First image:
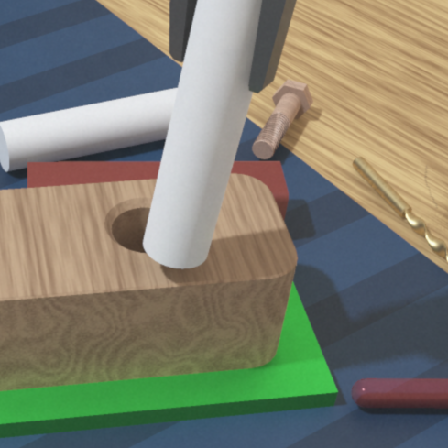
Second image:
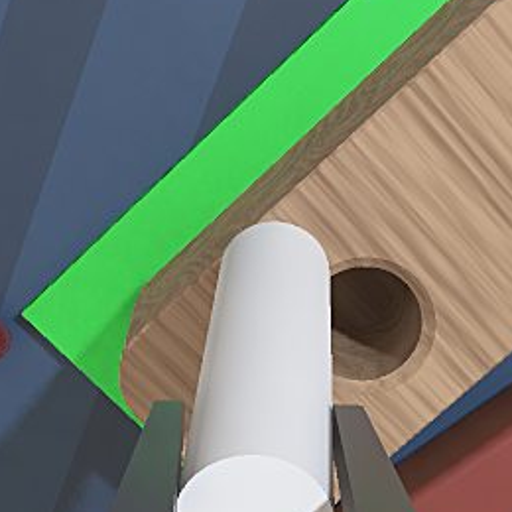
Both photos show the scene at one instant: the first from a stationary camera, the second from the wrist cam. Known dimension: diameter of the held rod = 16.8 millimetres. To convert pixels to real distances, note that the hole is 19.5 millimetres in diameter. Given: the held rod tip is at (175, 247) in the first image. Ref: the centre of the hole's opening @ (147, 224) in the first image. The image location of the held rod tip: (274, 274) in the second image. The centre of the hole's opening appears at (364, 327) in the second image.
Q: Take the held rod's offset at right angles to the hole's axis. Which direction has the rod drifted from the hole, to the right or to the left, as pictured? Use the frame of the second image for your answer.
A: It has drifted to the left.
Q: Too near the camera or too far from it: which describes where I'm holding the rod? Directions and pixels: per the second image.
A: Too near the camera.
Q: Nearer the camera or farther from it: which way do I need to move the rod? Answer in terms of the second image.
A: Farther from it.
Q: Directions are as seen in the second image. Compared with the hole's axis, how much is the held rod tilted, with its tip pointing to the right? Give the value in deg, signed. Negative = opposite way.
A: 5
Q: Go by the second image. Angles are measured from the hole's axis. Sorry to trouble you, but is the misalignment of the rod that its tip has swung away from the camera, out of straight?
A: No
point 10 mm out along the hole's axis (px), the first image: (150, 195)
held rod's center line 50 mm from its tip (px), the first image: (219, 72)
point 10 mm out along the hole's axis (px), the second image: (370, 346)
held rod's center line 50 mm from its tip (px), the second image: (262, 424)
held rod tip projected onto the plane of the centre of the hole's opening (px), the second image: (273, 263)
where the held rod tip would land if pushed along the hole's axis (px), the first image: (173, 267)
